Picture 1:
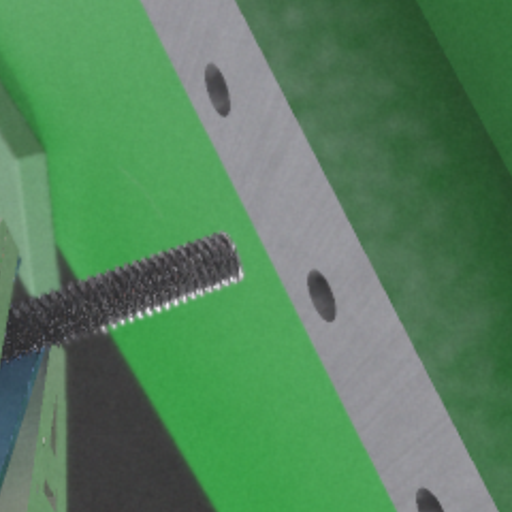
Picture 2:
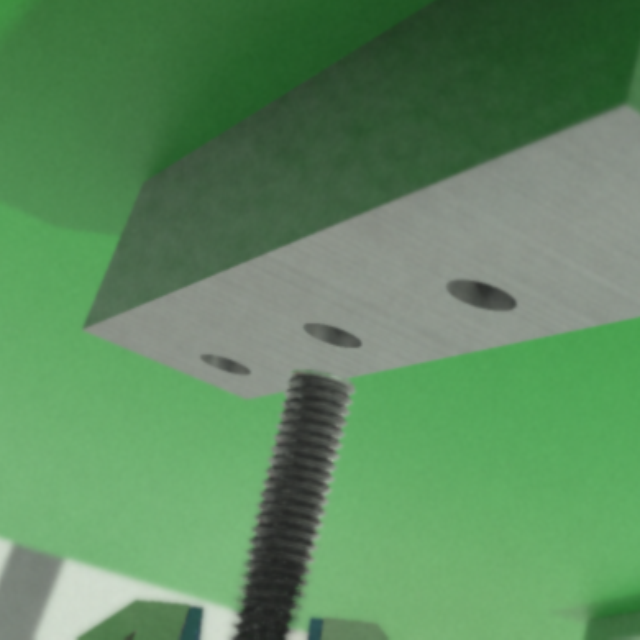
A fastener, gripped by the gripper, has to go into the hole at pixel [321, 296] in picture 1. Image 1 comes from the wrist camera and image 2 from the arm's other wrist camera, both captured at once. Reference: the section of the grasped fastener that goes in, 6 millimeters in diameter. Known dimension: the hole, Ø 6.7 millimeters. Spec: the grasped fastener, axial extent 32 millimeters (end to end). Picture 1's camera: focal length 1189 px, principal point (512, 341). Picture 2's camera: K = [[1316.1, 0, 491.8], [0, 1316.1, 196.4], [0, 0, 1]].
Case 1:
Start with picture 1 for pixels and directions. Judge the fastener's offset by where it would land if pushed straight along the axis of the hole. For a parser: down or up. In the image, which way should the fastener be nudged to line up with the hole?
down
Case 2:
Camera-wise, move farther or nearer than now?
Farther
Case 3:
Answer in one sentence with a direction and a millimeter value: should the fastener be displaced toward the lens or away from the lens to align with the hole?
It should be displaced 8.3 mm away from the lens.
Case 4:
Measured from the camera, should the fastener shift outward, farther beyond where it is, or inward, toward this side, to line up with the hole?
Outward
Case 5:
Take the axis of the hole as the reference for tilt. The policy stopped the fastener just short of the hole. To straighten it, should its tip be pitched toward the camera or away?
Its tip should be pitched away from the camera.
